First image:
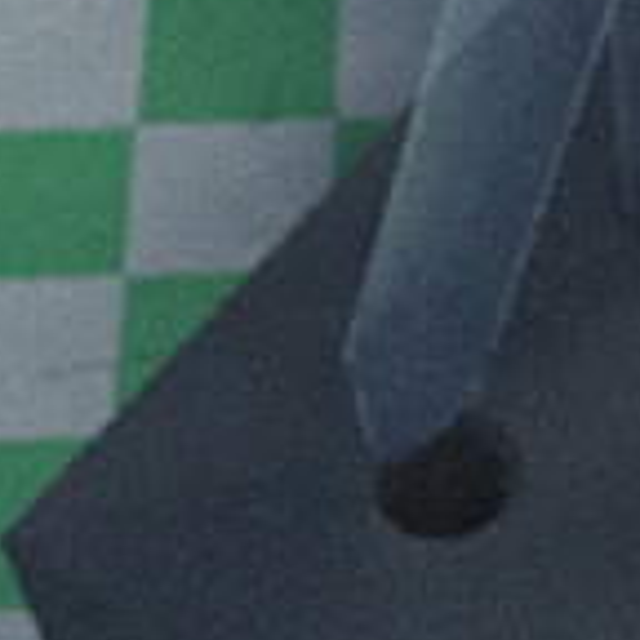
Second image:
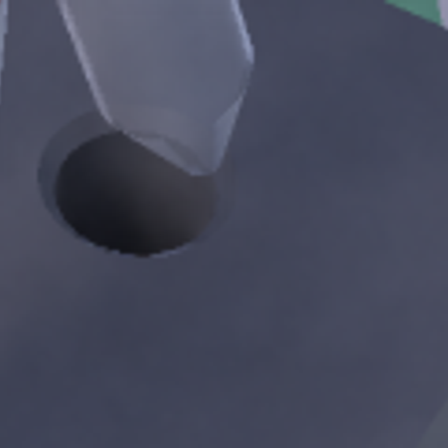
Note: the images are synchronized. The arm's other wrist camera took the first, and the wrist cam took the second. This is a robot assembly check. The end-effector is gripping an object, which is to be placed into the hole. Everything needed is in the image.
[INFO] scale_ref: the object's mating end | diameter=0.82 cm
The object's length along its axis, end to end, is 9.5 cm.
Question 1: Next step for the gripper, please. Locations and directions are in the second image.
Swing the object's top 18° right and 8° away from the camera, pivoting on its lower end. Shift the object 3.2 mm left. Then slide it straight in.
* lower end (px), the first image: (386, 452)
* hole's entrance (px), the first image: (440, 475)
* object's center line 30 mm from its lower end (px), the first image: (506, 79)
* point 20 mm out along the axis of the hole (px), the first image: (399, 248)
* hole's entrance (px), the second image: (138, 179)
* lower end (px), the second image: (203, 160)
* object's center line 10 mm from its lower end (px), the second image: (161, 40)
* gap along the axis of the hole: 1.8 mm
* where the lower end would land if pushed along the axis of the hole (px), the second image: (198, 184)
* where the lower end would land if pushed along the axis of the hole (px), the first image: (390, 471)
